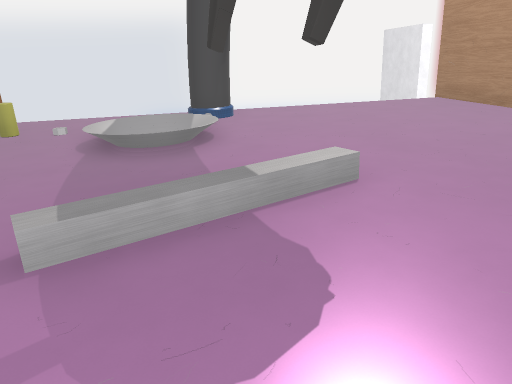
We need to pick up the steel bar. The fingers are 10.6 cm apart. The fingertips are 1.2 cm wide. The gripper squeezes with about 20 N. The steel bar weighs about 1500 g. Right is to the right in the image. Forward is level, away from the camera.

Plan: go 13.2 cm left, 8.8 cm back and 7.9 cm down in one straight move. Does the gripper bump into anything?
No
